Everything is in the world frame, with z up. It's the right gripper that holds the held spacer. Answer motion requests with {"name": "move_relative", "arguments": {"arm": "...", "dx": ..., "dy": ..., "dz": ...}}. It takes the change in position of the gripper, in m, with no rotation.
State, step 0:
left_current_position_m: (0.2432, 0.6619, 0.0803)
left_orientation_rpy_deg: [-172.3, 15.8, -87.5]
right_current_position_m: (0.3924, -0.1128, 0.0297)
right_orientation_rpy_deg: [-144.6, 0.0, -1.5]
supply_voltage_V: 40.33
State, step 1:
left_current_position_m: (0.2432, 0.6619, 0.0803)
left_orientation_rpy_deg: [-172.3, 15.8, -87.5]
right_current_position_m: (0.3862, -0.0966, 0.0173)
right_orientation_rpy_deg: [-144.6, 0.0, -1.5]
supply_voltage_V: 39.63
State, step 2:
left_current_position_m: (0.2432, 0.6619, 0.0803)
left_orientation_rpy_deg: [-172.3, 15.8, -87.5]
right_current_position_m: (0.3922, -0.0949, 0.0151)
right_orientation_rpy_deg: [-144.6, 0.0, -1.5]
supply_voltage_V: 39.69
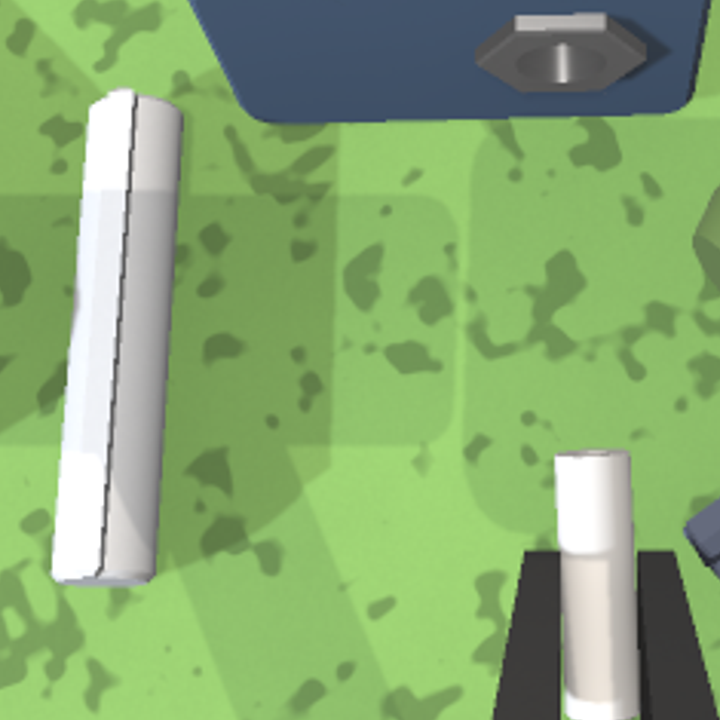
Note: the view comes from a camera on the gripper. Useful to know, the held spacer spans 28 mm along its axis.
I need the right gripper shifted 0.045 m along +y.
{"name": "move_relative", "arguments": {"arm": "right", "dx": 0.0000, "dy": 0.0450, "dz": 0.0000}}
